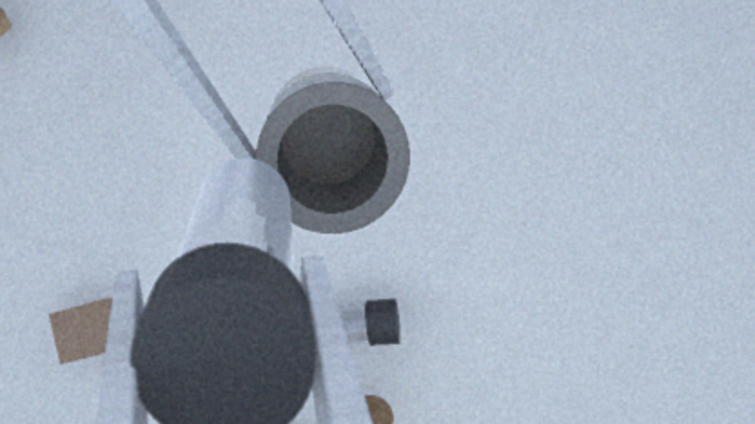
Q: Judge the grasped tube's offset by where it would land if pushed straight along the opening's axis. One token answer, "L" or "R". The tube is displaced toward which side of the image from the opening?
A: L

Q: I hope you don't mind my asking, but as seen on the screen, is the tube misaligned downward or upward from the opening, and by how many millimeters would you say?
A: Downward, 8.4 mm

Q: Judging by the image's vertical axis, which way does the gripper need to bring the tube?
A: Up

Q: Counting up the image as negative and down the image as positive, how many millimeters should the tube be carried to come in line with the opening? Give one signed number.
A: -8.4 mm

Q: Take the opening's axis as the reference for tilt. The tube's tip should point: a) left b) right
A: b

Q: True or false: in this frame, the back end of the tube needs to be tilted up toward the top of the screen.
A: True

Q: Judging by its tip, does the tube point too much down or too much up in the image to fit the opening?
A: up
